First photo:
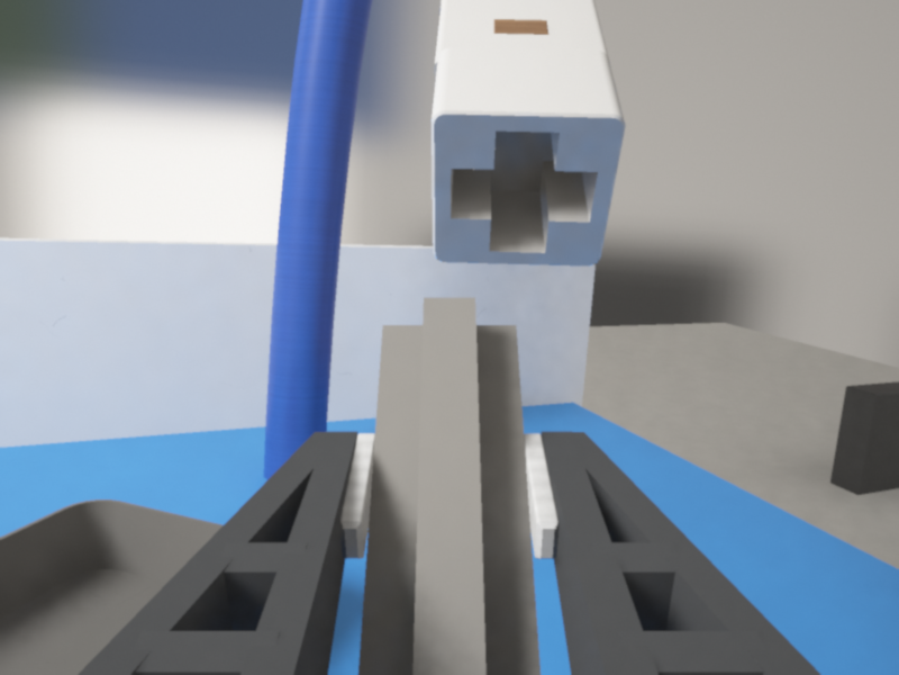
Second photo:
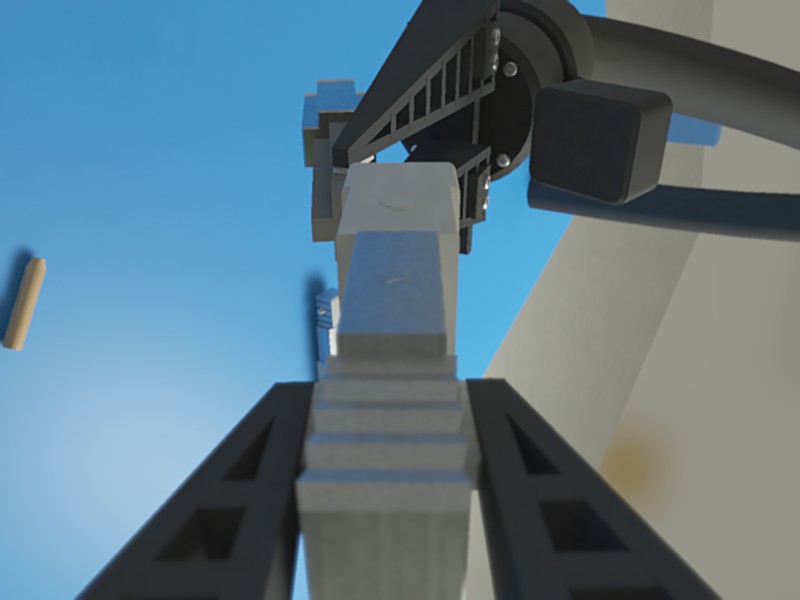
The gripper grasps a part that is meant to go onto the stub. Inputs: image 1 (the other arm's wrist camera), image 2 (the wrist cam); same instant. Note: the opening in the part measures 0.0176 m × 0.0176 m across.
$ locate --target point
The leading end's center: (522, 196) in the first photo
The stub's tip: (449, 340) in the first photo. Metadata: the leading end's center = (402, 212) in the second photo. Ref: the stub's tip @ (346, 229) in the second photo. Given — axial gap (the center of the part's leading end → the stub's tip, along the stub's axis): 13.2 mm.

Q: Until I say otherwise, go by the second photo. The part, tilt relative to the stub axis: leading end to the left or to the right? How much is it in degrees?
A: 6.5° right

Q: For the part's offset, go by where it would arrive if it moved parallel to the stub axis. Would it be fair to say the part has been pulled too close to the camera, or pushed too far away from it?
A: pulled

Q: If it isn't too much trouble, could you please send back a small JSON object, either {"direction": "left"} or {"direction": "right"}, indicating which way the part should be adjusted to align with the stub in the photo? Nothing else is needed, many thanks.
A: {"direction": "left"}

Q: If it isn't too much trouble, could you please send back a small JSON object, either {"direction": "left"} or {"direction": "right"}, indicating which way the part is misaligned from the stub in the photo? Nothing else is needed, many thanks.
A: {"direction": "right"}

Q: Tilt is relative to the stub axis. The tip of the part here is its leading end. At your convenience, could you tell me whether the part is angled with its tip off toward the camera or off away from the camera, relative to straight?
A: Away

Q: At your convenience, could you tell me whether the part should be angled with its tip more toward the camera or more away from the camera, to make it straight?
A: Toward
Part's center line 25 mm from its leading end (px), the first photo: (516, 97)
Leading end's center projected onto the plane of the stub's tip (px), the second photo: (396, 191)
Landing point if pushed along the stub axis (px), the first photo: (529, 274)

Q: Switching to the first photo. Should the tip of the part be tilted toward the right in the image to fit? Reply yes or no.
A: yes
